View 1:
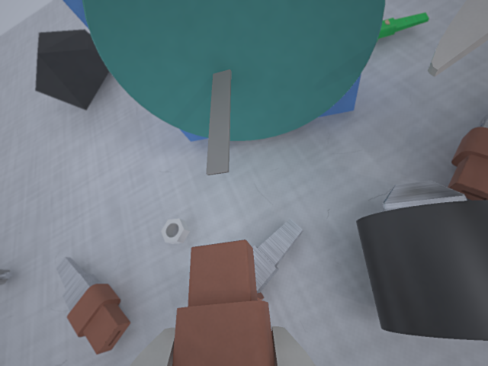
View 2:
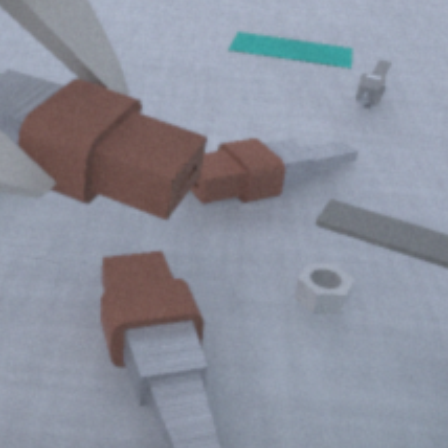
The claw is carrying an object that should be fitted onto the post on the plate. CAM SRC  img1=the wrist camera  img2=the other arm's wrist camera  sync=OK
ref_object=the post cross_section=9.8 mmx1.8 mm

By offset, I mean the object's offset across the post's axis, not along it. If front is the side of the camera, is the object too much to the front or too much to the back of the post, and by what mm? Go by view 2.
Too much to the front, 3.0 mm.
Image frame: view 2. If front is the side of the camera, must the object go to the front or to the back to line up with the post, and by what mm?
To the back, 3.0 mm.
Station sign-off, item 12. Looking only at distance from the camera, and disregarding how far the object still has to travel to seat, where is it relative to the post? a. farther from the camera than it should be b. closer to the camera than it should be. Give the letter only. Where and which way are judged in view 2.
b
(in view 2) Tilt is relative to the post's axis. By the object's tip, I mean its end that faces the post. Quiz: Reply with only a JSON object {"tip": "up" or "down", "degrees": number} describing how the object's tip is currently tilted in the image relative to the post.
{"tip": "down", "degrees": 2}
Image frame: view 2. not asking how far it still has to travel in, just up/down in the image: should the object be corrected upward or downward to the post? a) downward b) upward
b
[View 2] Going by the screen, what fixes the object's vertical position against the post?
Bring it higher
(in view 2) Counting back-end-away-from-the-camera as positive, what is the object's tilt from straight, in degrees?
-8 degrees
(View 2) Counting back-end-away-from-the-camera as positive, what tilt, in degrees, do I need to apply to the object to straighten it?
8 degrees
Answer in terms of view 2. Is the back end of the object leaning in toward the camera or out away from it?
toward
